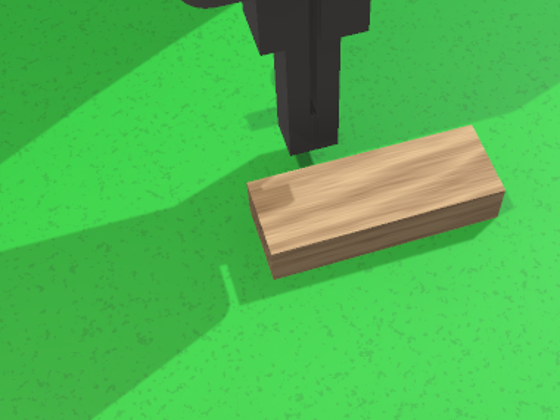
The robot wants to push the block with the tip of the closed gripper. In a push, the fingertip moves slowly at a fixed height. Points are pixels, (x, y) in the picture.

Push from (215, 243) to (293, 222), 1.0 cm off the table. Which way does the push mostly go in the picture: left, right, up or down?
right

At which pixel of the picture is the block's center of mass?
(375, 200)

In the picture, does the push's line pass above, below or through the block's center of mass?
Through it

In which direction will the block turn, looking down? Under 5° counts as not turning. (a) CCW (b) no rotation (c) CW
b
